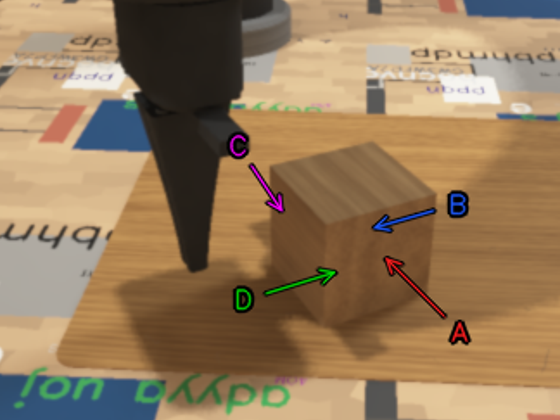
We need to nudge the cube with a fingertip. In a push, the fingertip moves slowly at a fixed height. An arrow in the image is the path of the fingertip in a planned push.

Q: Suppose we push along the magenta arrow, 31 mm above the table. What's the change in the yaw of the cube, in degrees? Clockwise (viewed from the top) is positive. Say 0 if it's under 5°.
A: -19
